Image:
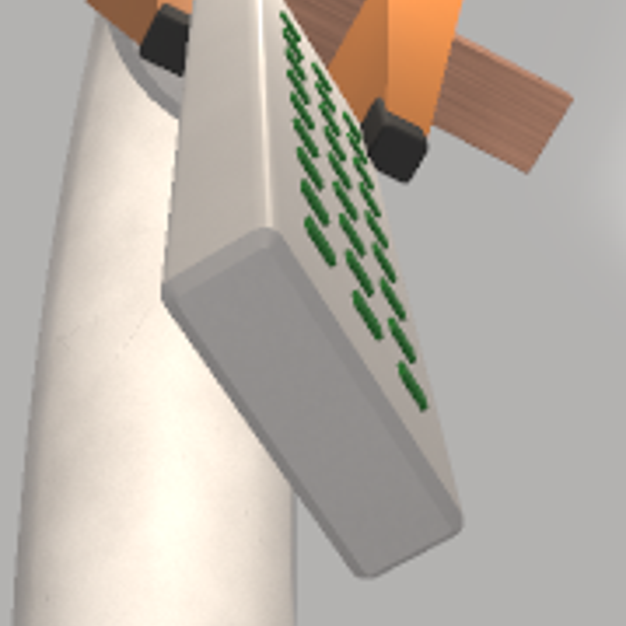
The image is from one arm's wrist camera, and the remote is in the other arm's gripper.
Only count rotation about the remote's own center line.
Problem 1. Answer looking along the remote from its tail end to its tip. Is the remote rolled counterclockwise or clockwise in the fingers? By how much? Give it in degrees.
Counterclockwise, 32 deg
